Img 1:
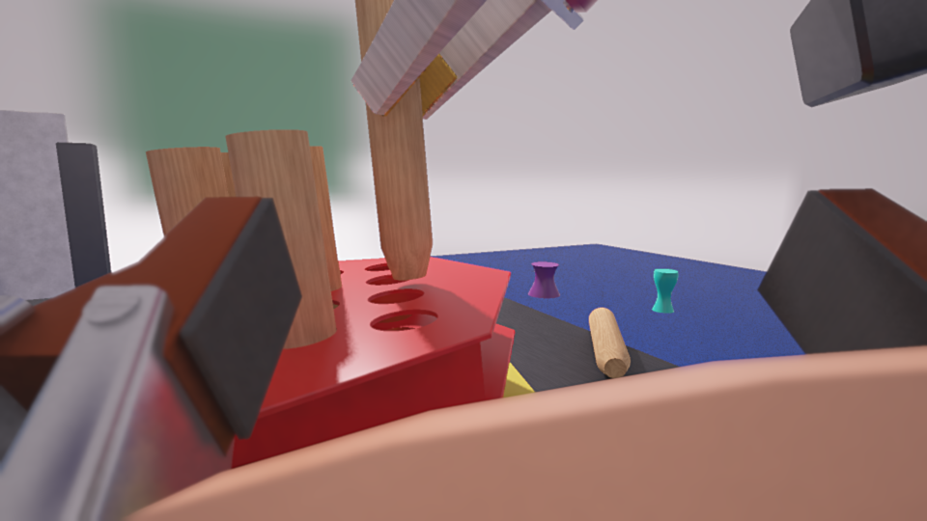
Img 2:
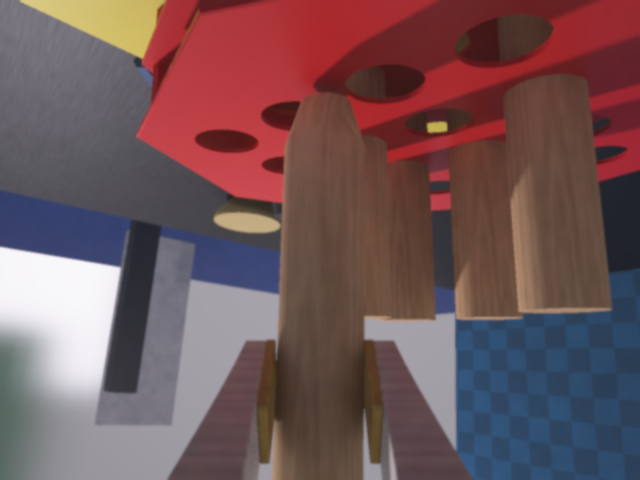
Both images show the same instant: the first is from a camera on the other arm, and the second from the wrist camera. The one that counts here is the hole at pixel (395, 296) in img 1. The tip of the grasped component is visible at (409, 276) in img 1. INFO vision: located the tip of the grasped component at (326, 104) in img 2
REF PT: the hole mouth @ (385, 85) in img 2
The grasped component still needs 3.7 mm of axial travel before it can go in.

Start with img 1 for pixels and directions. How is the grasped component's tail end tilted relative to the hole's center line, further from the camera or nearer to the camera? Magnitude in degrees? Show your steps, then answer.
If it were straight, the grasped component would be seen about 78° from end-on
It's seen about 79° from end-on
Its tail end leans 79 - 78 = 1° further from the camera, so its tip points nearer to the camera
Answer: 1° further
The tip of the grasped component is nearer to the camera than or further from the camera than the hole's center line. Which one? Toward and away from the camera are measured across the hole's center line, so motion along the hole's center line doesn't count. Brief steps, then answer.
Img 1: tip at (409, 276), hole at (395, 296)
Img 2: tip at (326, 104), hole at (385, 85)
Let g be the gap along the axis, d the offset away from img 1's camera, and s the offset to the right in img 1
s ≈ 6.2 mm
In img 1 it looks 7.1 mm out along the axis: 0.97 g + 0.25 d = 7.1
In img 2 it looks -15.8 mm across the axis (right is positive): -0.89 d - 0.46 s = -15.8
Solving: g = 3.6 mm, d = 14.5 mm
Answer: further
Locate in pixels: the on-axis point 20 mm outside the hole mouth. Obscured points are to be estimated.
(389, 243)
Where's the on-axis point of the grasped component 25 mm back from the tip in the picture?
(404, 214)
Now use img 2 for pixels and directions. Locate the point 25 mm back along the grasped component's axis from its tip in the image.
(324, 194)
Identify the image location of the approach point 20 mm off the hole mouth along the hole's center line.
(387, 158)
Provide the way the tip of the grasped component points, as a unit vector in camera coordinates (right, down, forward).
[0.02, -0.98, 0.20]
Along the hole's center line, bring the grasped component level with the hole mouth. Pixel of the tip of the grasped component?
(326, 91)
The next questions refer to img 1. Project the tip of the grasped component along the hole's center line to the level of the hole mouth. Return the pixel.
(410, 285)
